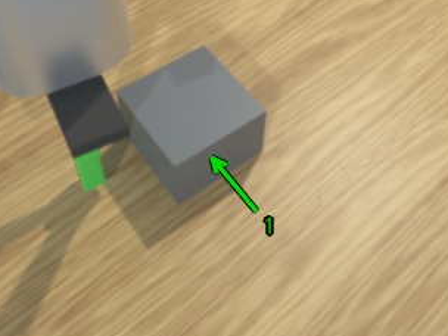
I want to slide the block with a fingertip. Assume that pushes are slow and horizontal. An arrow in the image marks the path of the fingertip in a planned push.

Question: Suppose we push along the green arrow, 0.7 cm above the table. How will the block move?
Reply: It slides along with almost no turn.
